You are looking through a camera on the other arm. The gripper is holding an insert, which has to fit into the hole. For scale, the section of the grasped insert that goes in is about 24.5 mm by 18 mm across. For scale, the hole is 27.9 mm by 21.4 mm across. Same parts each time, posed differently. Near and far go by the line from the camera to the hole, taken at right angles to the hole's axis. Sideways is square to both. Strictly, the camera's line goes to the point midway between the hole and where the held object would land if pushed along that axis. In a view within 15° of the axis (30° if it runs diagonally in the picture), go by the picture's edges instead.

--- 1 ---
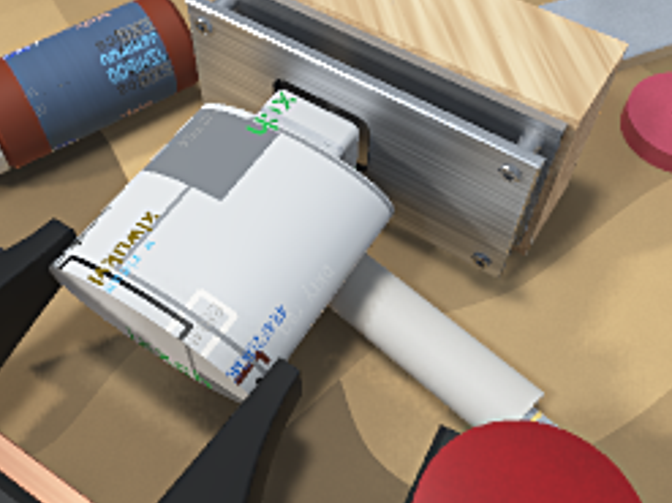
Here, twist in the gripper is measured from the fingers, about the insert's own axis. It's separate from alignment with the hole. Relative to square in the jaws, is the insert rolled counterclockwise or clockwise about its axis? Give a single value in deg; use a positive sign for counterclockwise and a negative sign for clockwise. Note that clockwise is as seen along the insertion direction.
0.0
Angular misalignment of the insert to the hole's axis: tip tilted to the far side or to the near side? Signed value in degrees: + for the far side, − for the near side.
0.0
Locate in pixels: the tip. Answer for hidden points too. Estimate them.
[318, 129]
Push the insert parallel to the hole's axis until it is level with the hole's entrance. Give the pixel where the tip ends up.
[320, 127]
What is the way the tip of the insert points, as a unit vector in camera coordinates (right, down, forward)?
[0.56, -0.70, 0.44]

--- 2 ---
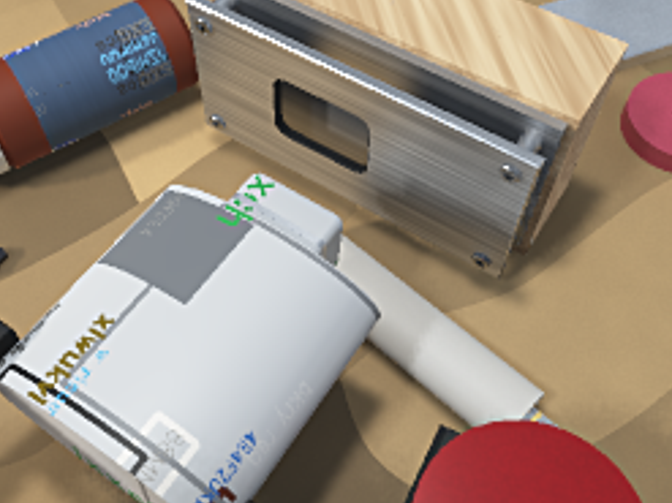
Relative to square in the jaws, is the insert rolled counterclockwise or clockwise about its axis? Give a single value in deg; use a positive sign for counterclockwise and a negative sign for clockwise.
+3.9
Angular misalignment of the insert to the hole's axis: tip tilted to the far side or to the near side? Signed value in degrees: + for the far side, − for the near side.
+2.4
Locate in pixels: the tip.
[298, 216]
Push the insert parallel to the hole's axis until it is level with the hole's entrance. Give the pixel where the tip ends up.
[364, 133]
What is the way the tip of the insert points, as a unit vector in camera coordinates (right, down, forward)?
[0.56, -0.68, 0.47]

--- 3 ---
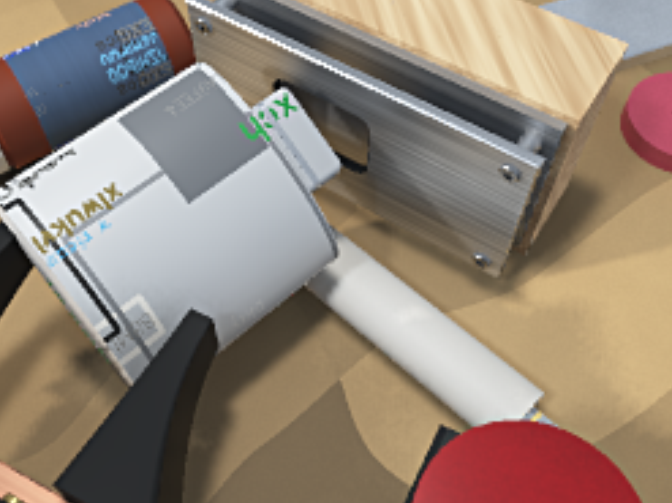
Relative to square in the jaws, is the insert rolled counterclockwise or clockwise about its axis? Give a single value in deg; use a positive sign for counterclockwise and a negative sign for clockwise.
-30.9
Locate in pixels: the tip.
[303, 136]
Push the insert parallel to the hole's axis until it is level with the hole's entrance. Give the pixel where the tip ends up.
[320, 115]
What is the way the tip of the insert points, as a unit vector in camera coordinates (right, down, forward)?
[0.74, -0.56, 0.36]
